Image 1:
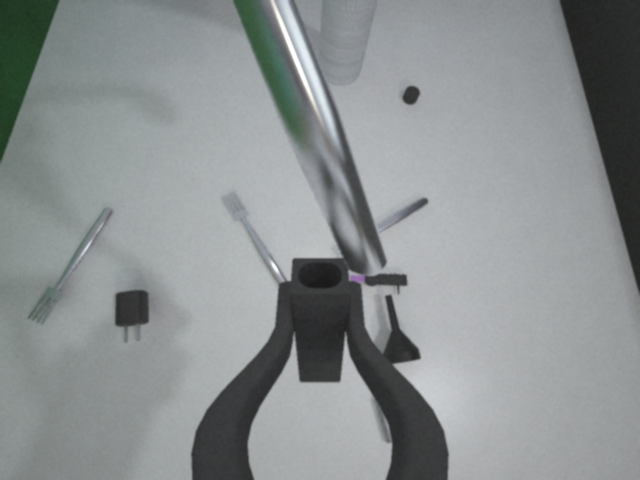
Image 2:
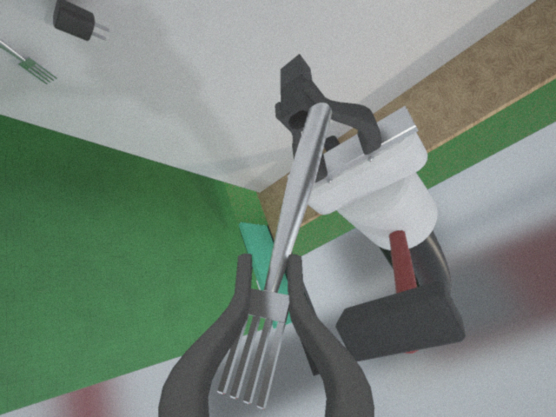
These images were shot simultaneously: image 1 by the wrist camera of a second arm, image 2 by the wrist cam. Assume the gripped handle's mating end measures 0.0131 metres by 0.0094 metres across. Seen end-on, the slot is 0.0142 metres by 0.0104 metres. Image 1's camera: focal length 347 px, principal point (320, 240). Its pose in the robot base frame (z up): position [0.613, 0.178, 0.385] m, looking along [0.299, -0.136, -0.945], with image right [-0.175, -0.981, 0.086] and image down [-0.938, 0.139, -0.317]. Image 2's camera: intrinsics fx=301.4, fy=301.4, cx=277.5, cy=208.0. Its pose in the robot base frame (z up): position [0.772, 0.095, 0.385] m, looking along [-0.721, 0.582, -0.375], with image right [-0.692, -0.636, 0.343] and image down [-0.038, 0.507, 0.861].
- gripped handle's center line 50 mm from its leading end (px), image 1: (314, 129)
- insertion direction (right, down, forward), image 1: [0.00, 0.70, 0.72]
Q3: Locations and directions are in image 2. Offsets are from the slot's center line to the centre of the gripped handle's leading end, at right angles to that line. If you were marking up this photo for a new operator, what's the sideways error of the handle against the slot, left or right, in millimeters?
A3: Right, 14 mm
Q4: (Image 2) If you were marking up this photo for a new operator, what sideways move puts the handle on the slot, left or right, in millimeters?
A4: Left, 14 mm
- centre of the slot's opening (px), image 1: (320, 275)
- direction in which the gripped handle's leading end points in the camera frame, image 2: [0.26, -0.85, 0.46]
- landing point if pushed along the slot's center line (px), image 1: (368, 273)
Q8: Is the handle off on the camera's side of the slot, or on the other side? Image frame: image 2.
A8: the camera's side
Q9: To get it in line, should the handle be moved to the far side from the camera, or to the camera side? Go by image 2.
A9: To the far side from the camera, 8 mm.
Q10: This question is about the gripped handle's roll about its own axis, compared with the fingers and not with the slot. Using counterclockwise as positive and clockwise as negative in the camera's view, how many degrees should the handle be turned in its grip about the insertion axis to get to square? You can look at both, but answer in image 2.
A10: -22°
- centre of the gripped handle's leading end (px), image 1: (369, 268)
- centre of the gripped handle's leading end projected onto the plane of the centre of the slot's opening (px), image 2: (321, 104)
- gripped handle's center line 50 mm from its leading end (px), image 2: (302, 178)
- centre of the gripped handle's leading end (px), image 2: (321, 106)
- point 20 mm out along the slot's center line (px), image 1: (320, 229)
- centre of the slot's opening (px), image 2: (299, 120)
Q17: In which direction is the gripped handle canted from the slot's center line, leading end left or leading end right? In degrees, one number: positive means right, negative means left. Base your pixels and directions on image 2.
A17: 17
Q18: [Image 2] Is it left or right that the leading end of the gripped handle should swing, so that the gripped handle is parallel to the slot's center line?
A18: left
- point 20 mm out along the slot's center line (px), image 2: (301, 140)
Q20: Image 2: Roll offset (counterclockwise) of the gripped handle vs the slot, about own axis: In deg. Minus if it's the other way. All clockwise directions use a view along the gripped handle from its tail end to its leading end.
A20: -20
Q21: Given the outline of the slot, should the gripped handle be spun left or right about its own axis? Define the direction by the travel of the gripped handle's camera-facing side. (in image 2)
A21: left
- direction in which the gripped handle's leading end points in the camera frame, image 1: [0.34, 0.66, 0.67]
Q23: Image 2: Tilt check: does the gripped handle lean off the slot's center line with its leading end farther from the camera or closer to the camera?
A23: closer
